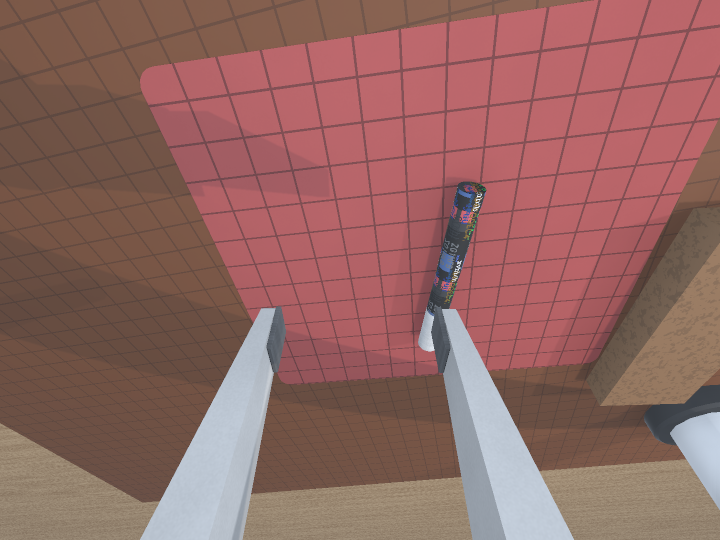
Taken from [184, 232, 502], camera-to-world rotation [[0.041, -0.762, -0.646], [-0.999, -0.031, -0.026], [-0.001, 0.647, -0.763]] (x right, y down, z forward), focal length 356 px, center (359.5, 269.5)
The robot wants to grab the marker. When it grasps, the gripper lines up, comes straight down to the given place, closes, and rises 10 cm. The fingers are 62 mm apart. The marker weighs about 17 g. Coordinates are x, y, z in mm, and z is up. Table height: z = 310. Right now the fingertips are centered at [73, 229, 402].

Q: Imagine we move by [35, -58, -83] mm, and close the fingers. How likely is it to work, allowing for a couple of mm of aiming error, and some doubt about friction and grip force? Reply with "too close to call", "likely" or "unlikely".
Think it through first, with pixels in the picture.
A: Open fingertips: [411, 160] and [527, 160]
Their height above the table: 9 mm
Way in: clear.
Between the pads: nothing. They close 8 mm to the side of it.
Answer: unlikely

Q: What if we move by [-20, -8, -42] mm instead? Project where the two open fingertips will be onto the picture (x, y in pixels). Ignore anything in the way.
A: [314, 285] and [429, 286]

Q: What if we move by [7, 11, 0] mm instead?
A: [255, 306] and [409, 306]

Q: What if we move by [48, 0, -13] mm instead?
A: [277, 200] and [450, 201]

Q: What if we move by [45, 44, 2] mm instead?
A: [135, 225] and [324, 226]

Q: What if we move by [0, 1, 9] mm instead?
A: [278, 334] and [434, 335]

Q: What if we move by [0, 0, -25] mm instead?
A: [292, 278] and [424, 279]

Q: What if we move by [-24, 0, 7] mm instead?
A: [286, 368] and [426, 368]

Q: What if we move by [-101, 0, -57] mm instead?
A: [310, 353] and [396, 353]
